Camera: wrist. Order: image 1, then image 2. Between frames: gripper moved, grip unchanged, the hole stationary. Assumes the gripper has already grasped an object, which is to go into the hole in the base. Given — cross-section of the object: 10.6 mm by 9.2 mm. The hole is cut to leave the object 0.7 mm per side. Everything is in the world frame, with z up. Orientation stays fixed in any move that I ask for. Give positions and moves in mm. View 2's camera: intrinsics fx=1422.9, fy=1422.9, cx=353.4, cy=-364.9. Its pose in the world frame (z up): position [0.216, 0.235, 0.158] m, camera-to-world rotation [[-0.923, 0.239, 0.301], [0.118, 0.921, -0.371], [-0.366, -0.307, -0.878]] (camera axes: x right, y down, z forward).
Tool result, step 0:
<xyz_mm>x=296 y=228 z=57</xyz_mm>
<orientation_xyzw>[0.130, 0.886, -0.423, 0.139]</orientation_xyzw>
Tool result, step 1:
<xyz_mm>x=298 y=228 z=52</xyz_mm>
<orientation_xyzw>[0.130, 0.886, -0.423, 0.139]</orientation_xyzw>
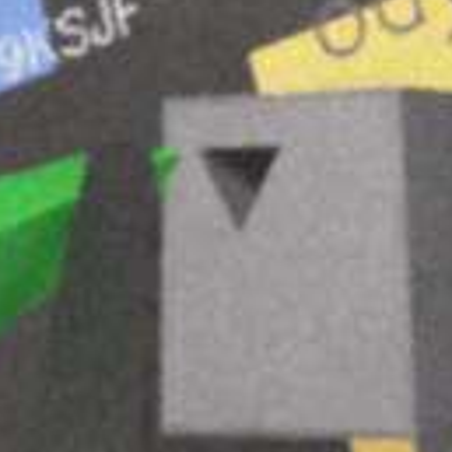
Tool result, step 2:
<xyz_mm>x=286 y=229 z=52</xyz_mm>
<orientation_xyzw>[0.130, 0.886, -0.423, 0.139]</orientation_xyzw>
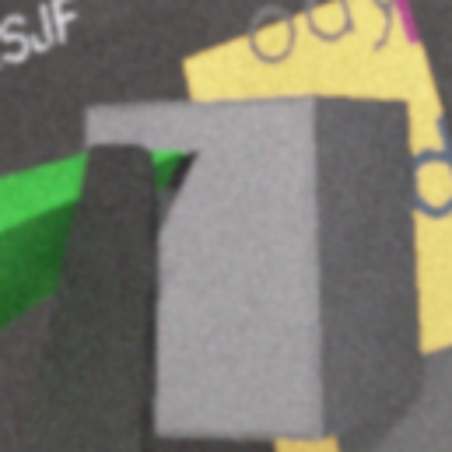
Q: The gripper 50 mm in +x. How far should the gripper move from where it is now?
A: x=50 y=0 z=0
